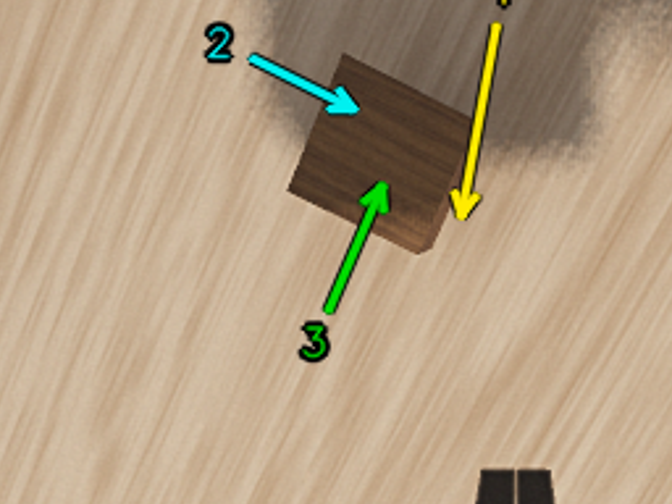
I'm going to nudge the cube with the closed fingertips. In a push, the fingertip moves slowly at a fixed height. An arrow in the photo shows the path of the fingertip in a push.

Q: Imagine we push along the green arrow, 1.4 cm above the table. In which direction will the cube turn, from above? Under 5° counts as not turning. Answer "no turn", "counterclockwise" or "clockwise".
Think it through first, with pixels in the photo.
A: The push goes from (328, 309) to (382, 186).
In the photo, it goes mostly up.
The center of mass is at (392, 160).
The push's line passes through the center of mass.
Pushing up, through the center of mass, slides it with almost no turn.
Answer: no turn
